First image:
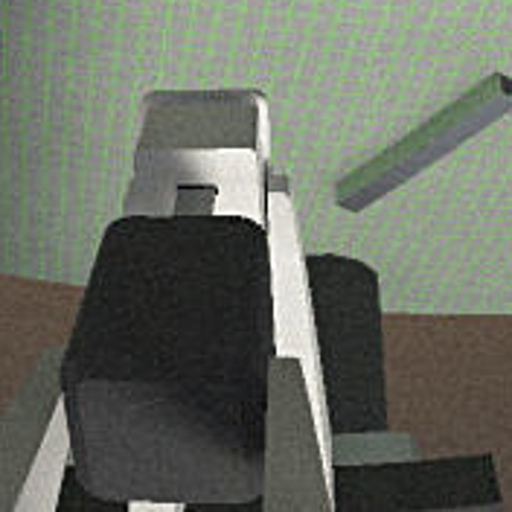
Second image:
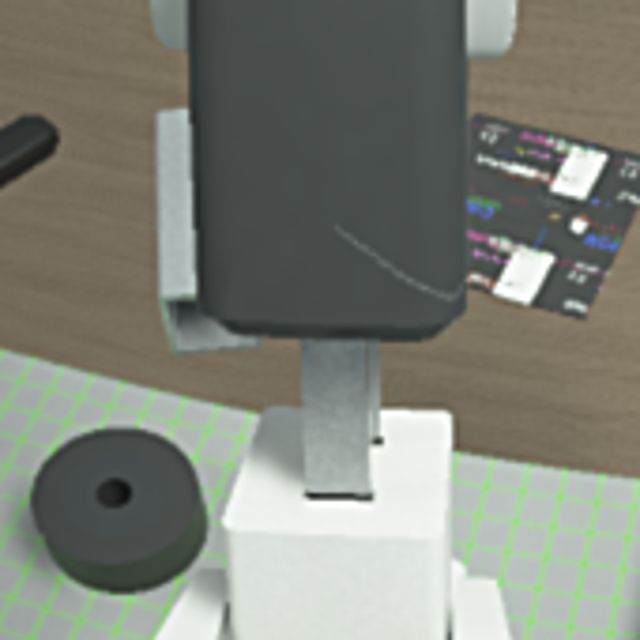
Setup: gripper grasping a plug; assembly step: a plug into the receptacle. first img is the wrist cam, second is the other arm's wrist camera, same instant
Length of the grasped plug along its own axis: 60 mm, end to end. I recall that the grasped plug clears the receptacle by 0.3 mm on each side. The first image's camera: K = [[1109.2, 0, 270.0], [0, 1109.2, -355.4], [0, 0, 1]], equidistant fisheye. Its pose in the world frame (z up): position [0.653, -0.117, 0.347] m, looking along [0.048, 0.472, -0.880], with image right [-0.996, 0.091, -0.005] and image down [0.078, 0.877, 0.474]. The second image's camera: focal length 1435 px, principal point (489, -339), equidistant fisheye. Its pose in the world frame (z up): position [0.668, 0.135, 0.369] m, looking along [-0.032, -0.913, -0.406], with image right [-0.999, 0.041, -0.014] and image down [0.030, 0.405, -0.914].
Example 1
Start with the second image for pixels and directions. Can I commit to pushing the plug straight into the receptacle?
Yes. It's lined up and straight, so push it straight in.
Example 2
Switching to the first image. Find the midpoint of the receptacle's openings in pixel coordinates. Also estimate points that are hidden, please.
(199, 221)
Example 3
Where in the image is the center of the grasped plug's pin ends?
(199, 222)
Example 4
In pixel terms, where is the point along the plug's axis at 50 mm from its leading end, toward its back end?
(171, 397)
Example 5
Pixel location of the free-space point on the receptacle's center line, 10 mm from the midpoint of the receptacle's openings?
(194, 250)
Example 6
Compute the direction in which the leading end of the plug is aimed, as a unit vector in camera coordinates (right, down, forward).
[0.02, 0.00, 1.00]
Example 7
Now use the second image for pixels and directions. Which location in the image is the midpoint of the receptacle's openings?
(345, 467)
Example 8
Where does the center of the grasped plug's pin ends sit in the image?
(345, 464)
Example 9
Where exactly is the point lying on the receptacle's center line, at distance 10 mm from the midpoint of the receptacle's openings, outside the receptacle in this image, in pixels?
(342, 382)
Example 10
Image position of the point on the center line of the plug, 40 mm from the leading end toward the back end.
(336, 95)
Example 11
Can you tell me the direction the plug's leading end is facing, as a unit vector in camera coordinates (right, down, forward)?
[0.00, 1.00, -0.08]
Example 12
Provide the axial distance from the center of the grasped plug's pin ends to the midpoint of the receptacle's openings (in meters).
0.0003 m
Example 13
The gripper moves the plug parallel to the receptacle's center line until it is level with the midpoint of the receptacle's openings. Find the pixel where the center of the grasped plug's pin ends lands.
(345, 467)
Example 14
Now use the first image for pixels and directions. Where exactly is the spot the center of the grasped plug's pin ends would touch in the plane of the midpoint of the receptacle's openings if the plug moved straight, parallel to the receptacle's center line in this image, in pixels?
(199, 221)
